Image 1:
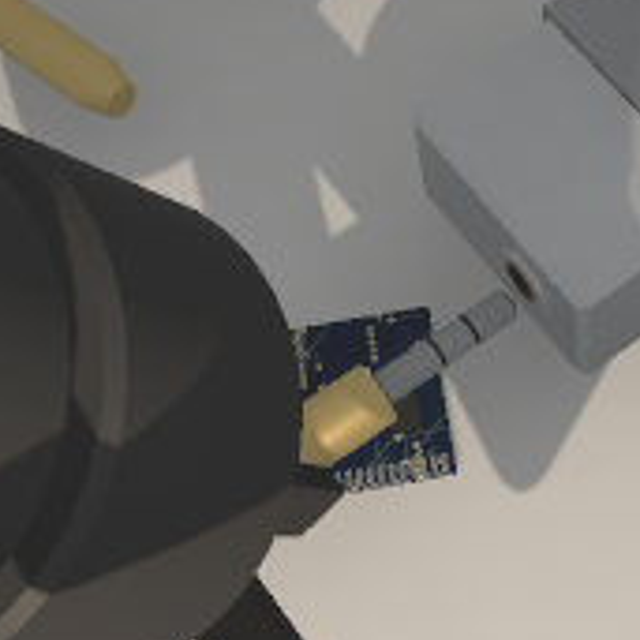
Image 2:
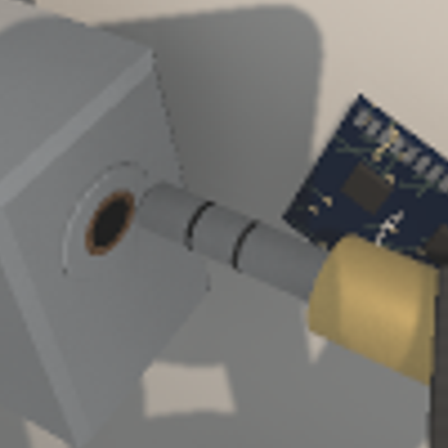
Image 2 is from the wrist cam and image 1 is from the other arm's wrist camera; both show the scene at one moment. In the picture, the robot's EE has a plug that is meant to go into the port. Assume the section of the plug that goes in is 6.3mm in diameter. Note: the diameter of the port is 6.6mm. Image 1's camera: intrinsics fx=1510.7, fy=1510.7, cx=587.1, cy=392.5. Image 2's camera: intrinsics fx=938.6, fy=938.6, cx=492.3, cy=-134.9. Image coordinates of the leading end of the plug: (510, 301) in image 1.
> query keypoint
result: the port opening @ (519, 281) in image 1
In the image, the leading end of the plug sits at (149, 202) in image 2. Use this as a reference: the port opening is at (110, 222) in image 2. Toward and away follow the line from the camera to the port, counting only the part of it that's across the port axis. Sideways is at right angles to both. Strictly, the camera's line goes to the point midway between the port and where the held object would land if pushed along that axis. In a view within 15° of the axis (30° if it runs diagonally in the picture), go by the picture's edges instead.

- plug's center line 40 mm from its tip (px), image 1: (331, 424)
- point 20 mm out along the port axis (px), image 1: (431, 342)
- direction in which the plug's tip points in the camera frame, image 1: [0.79, -0.56, 0.25]
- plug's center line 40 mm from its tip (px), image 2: (404, 313)
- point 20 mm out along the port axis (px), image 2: (231, 277)
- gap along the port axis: 2.7 mm
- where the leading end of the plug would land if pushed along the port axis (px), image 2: (134, 195)
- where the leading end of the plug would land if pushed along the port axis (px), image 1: (521, 294)

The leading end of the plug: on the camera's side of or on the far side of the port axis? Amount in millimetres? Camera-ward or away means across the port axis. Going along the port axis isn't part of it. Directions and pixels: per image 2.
far side, 1.9 mm

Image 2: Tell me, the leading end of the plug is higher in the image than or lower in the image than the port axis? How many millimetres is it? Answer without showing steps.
higher, 4.1 mm

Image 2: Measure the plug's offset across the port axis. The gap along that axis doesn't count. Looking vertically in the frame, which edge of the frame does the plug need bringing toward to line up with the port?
The bottom edge

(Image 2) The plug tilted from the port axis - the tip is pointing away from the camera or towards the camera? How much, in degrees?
0°

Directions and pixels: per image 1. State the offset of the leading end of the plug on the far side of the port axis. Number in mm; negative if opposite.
4.0
